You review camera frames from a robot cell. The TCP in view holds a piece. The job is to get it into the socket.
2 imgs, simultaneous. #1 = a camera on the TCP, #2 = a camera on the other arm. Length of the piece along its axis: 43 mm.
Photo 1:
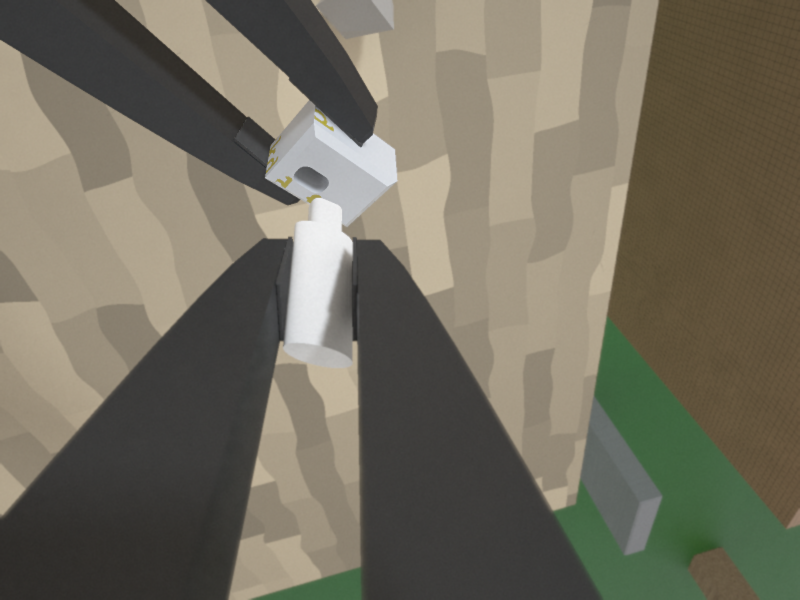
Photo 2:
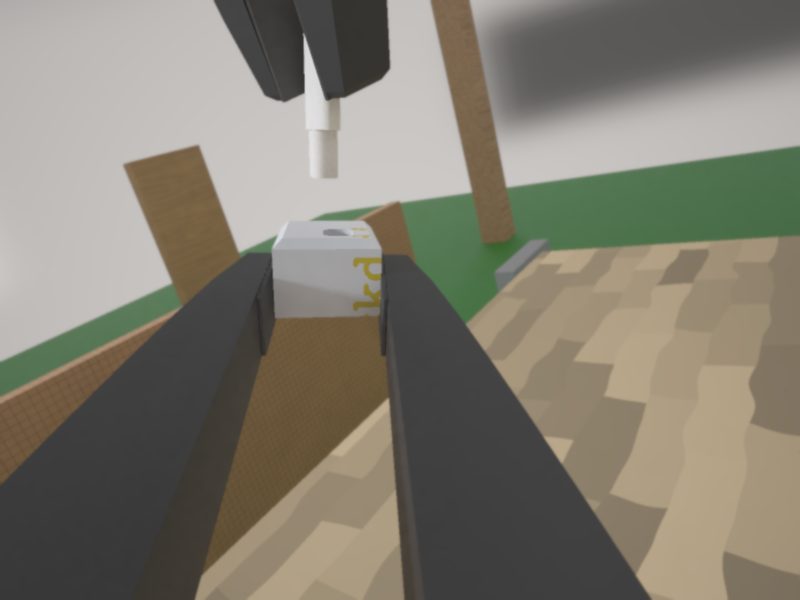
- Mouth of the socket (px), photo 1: (311, 180)
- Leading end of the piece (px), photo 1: (325, 208)
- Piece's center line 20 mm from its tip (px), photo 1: (322, 267)
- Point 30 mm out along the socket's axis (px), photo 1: (305, 264)
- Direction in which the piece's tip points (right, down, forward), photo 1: [-0.05, -0.77, 0.63]
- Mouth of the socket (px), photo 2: (337, 232)
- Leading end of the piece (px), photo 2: (323, 177)
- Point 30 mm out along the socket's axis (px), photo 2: (336, 81)
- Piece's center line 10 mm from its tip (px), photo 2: (323, 127)
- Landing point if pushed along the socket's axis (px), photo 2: (324, 230)
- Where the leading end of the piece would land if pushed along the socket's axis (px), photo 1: (326, 179)

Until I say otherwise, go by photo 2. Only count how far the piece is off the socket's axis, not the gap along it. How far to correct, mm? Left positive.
-3 mm

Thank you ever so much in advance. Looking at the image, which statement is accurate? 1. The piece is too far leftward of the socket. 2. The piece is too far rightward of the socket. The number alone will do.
1

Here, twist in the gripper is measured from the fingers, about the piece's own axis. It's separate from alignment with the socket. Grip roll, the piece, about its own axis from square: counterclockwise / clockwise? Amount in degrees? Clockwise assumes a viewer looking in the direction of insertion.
28 degrees clockwise

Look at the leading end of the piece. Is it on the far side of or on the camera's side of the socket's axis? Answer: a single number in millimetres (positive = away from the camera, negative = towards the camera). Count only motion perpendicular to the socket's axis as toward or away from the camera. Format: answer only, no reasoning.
3

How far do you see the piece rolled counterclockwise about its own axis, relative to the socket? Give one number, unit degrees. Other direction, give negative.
11

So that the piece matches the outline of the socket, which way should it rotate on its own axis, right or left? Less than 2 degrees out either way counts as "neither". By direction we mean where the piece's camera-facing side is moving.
Left
